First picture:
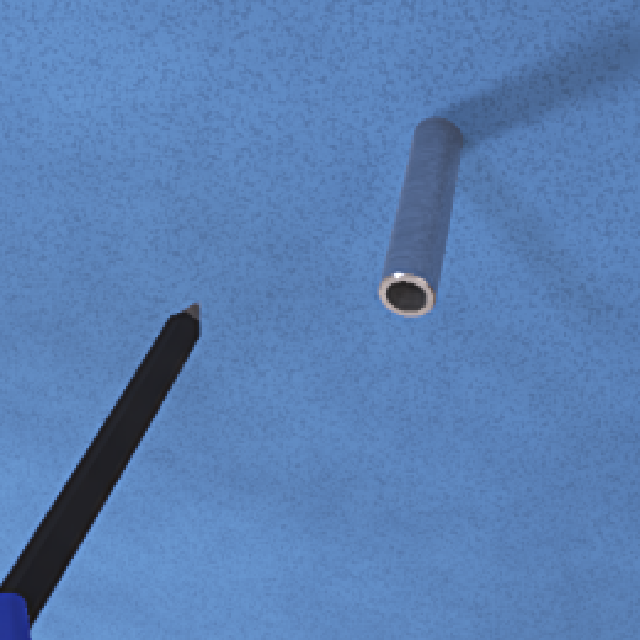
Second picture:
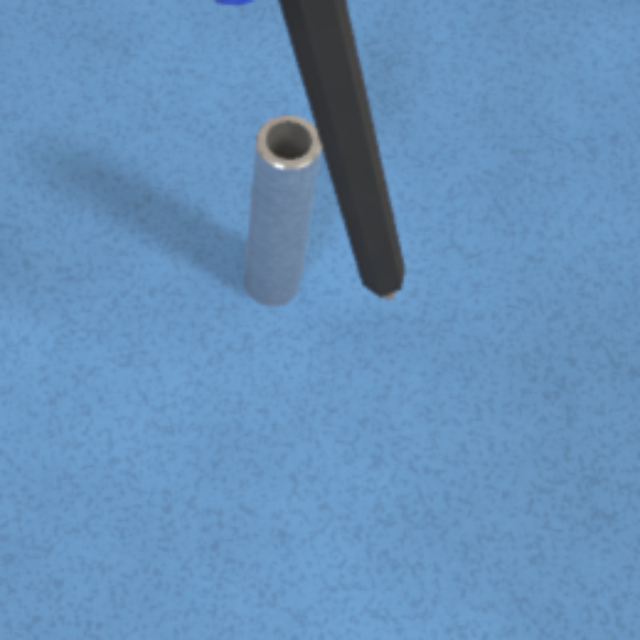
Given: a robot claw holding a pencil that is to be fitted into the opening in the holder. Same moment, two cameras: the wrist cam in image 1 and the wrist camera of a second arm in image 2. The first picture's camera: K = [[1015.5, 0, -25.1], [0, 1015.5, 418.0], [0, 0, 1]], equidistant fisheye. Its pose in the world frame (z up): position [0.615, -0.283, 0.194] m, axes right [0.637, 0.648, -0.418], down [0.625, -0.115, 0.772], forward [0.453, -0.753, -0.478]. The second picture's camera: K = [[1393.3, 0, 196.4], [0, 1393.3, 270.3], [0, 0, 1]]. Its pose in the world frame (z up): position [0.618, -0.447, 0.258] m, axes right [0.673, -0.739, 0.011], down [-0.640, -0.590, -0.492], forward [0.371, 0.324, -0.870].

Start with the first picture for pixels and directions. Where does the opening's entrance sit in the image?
(406, 296)
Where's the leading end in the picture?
(198, 302)
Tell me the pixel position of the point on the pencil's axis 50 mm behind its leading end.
(105, 460)
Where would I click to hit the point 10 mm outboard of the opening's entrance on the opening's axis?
(398, 333)
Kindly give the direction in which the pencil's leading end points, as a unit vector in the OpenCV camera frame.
[0.46, -0.60, 0.65]
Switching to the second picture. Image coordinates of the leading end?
(389, 299)
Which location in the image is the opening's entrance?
(288, 140)
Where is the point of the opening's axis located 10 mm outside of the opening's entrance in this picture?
(292, 107)
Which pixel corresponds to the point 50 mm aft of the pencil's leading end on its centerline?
(350, 145)
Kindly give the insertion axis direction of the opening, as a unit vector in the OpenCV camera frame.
[-0.01, 0.49, 0.87]
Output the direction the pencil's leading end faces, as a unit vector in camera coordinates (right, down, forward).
[0.22, 0.41, 0.88]
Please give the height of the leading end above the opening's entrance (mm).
10.4 mm
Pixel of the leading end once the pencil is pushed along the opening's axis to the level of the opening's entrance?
(381, 328)
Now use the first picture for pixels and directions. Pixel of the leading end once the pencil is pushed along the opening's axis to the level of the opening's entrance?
(213, 267)
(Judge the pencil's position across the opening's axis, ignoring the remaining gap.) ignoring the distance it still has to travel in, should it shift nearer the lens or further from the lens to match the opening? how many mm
nearer the lens, 9.9 mm
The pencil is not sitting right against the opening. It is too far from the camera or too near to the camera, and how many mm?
Too far from the camera, by 9.9 mm.
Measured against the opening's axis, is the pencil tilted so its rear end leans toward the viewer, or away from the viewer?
Toward
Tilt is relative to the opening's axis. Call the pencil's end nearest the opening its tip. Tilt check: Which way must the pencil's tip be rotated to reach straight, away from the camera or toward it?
The tip must be rotated 14° toward the camera.
